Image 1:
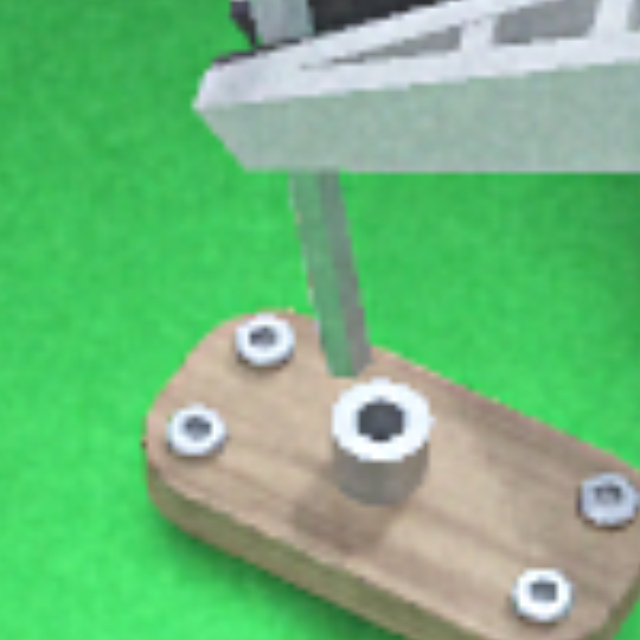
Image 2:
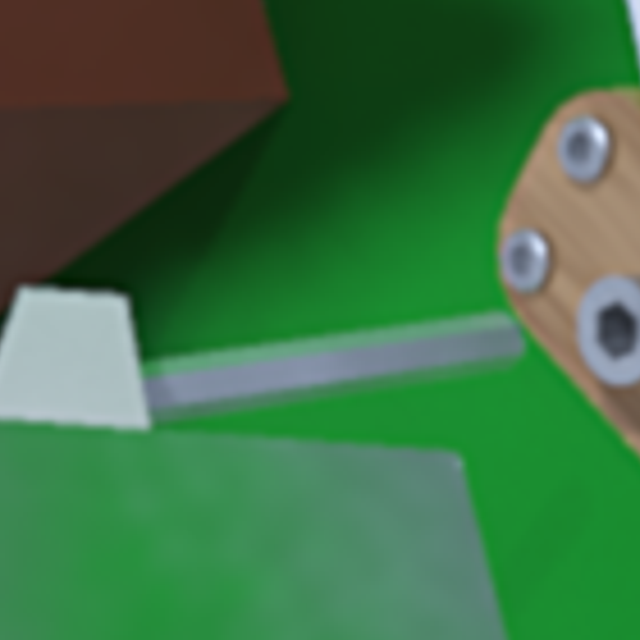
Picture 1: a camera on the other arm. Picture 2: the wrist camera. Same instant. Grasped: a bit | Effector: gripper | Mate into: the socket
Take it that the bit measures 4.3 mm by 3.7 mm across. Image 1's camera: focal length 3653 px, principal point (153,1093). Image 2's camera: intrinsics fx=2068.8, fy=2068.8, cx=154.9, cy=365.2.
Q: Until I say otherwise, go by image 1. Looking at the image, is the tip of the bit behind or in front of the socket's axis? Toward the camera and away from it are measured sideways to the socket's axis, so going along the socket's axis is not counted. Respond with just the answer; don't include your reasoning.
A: in front

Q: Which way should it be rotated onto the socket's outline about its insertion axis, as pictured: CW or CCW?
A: CW

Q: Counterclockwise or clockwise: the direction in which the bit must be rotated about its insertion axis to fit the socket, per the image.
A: clockwise

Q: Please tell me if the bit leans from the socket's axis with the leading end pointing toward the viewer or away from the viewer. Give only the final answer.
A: away

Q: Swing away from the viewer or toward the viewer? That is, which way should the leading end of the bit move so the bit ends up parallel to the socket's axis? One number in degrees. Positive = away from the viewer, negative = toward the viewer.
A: -4

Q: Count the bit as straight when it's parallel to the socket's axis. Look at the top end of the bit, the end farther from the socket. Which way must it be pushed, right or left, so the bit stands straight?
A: Right
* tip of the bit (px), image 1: (348,360)
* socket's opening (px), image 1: (381,420)
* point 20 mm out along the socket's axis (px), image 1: (389,259)
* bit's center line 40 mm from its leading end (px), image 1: (284,28)
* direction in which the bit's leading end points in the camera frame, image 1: [0.16, 0.42, 0.89]
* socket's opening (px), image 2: (616,330)
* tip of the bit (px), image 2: (510,339)
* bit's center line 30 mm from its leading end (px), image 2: (154,392)
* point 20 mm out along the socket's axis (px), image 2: (418,354)
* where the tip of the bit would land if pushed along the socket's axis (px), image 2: (588,330)
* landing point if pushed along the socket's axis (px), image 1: (345,425)
